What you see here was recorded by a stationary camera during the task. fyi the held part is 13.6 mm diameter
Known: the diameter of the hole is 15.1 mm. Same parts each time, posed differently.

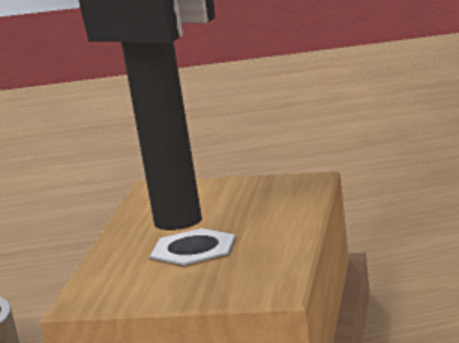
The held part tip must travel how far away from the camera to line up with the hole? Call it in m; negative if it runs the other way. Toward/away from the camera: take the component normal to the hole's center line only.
0.0052

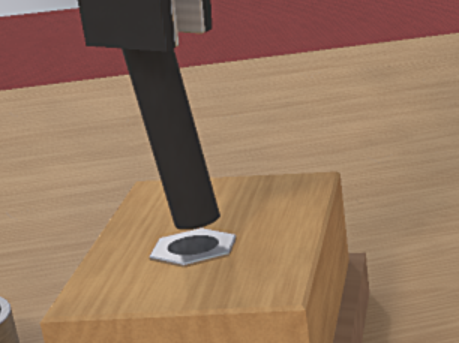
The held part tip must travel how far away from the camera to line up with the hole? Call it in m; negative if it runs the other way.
-0.0028

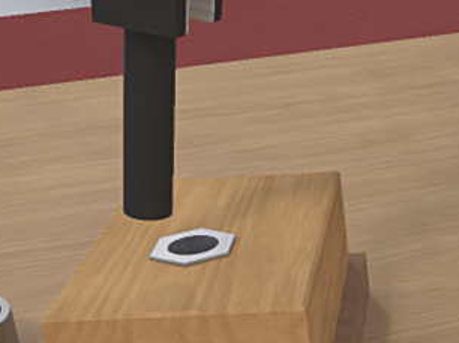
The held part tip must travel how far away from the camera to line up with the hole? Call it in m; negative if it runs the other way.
0.0037

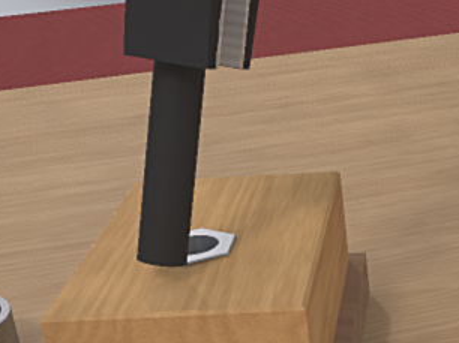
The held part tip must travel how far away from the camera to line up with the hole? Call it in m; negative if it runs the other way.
0.0191

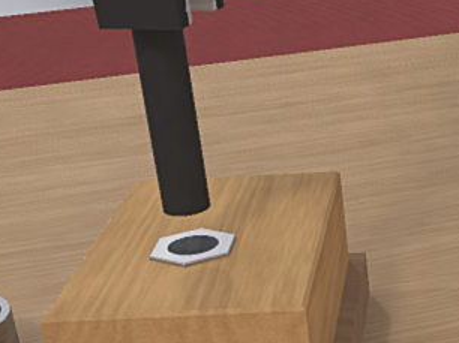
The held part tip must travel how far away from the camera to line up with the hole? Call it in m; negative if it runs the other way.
0.0000

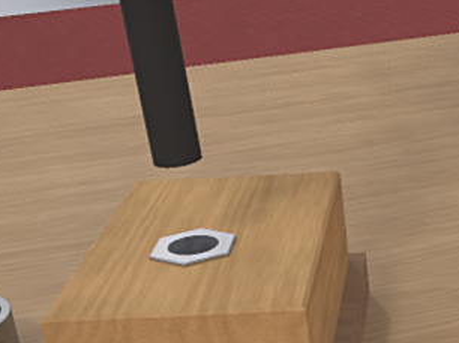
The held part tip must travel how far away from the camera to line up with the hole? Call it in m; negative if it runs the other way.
0.0039

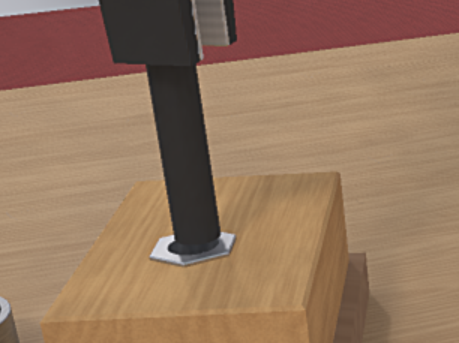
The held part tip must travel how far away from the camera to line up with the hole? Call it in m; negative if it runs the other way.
-0.0023

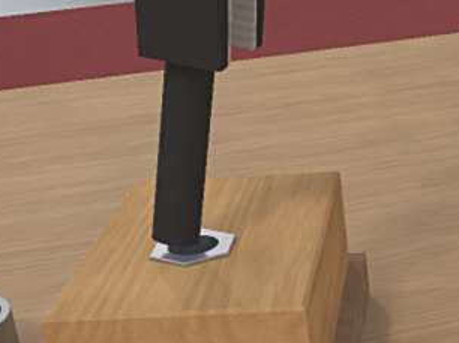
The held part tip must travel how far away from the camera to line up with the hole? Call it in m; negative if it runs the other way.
0.0019
